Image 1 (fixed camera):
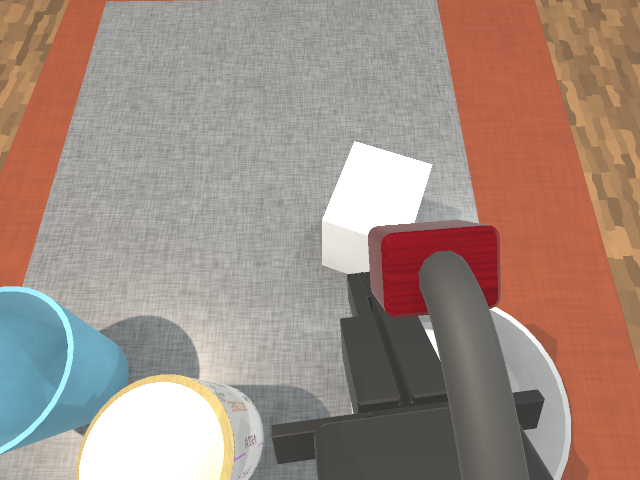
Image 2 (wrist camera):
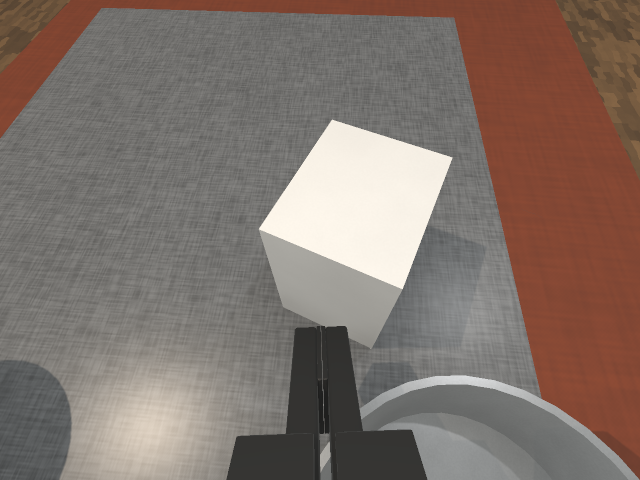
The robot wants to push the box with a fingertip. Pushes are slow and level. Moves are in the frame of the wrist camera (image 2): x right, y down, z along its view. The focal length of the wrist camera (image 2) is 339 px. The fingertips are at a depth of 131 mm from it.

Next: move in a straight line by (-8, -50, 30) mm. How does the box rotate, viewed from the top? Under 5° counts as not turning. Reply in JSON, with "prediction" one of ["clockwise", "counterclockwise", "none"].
{"prediction": "clockwise"}
